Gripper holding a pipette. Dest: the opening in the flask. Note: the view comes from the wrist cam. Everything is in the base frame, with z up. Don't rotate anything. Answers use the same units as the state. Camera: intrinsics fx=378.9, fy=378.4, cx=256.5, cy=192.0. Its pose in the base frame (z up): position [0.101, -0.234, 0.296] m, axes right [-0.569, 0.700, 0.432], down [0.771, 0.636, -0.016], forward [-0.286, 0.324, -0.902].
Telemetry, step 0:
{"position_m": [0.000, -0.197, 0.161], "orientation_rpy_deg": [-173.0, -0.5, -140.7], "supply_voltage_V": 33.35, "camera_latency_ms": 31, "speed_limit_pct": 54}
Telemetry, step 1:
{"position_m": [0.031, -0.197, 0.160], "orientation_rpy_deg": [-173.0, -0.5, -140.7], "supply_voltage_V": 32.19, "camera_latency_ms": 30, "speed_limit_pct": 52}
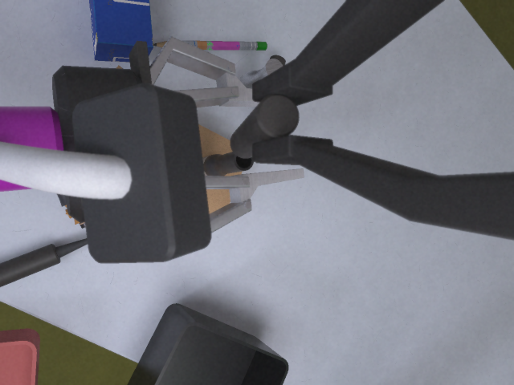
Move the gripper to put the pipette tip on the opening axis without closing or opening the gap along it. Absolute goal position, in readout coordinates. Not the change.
[0.024, -0.185, 0.160]
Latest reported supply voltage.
32.19 V
